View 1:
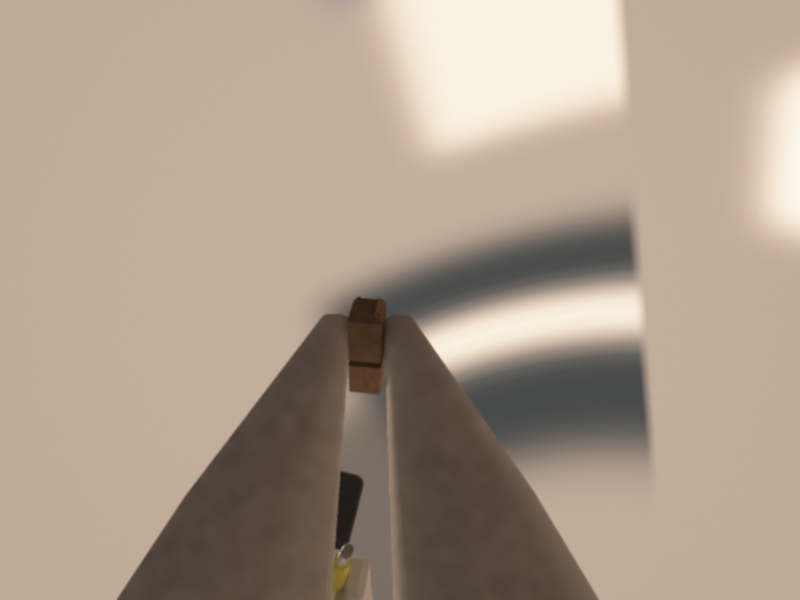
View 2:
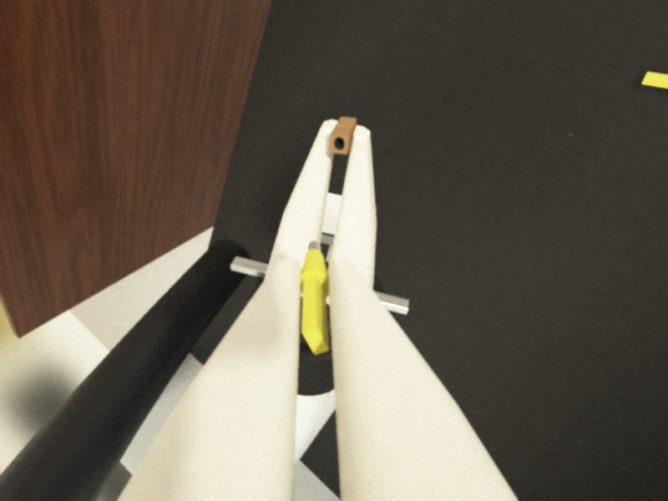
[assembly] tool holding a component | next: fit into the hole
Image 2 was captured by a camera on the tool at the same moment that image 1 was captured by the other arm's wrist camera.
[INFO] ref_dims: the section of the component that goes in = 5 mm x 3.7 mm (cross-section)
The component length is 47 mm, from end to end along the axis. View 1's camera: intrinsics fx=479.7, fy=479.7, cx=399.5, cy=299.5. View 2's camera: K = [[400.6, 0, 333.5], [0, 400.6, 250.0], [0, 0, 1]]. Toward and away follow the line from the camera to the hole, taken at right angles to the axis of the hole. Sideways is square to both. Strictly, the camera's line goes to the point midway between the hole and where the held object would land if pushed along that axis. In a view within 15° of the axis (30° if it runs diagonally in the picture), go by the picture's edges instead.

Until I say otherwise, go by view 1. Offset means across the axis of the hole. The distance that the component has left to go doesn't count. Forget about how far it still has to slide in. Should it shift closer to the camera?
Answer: No
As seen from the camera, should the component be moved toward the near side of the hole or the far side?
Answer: far
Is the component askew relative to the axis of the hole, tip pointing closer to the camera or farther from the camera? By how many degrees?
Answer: 10° closer
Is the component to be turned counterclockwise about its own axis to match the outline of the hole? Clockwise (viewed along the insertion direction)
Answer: No
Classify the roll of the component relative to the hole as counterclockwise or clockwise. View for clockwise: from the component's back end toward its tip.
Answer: Counterclockwise
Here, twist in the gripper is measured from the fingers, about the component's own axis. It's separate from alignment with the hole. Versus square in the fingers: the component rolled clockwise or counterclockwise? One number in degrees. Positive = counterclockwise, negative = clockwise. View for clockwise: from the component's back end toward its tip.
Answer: 22
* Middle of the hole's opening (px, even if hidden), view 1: [367, 380]
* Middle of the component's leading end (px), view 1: [347, 551]
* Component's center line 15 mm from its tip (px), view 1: [338, 567]
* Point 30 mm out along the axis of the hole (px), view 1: [366, 454]
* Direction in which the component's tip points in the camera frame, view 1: [0.28, -0.71, -0.65]
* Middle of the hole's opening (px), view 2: [339, 143]
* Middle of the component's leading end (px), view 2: [314, 246]
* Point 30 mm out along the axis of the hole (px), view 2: [324, 172]
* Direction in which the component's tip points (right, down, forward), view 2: [-0.05, -0.50, 0.87]
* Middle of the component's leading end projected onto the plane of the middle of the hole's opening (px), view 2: [348, 166]
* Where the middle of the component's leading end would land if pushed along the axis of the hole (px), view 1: [342, 408]
